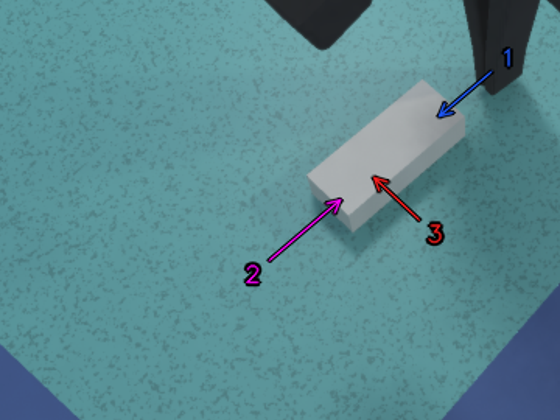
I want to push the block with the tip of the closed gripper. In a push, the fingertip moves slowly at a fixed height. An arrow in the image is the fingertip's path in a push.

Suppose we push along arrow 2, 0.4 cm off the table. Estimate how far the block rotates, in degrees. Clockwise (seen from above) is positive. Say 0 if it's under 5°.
0
